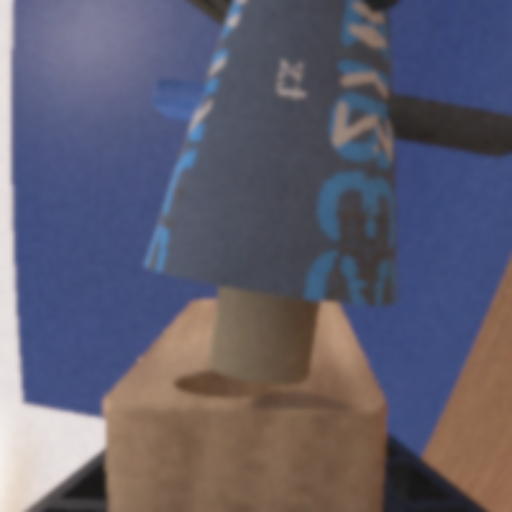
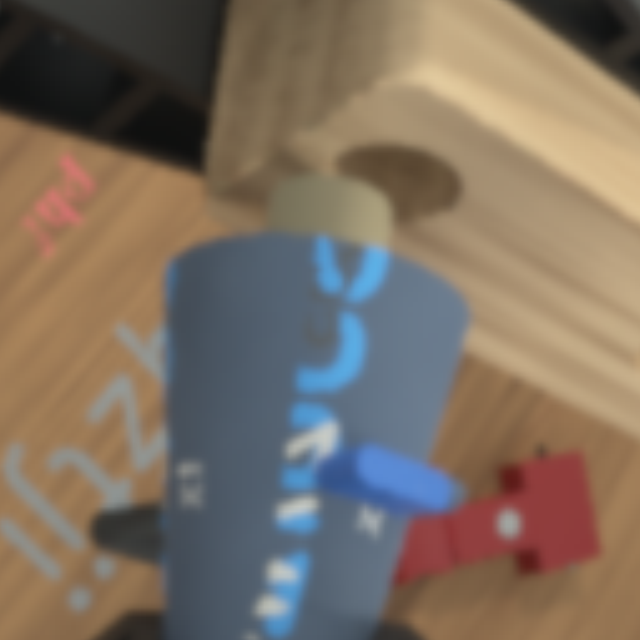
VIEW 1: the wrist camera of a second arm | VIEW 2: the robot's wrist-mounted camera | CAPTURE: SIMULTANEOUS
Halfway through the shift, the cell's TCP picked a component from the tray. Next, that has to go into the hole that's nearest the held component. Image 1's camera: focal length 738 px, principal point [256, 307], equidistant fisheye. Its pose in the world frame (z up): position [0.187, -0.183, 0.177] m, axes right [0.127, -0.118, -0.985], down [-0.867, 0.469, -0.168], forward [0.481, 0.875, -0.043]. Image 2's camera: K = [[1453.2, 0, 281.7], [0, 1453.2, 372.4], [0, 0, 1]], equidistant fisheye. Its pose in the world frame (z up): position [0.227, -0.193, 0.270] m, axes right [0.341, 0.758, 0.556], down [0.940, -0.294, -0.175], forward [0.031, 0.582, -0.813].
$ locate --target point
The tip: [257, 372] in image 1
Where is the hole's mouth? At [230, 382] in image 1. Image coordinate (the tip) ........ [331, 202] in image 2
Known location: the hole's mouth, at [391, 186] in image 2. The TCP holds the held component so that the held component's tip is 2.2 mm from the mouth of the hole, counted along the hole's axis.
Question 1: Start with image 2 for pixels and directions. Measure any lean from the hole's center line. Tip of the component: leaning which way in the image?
Right

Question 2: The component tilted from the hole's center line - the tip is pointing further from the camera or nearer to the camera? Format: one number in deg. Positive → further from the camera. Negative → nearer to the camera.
-7

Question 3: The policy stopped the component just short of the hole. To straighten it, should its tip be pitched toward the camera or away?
Its tip should be pitched away from the camera.
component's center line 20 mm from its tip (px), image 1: [286, 180]
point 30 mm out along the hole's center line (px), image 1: [231, 106]
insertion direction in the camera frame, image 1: [-0.01, 0.99, 0.15]
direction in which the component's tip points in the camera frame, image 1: [-0.14, 0.98, 0.12]
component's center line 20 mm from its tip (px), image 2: [298, 419]
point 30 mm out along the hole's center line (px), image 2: [370, 504]
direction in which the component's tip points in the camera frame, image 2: [0.15, -0.93, 0.33]
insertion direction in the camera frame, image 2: [0.09, -0.89, 0.46]
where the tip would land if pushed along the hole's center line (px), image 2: [333, 181]
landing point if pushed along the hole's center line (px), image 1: [257, 392]
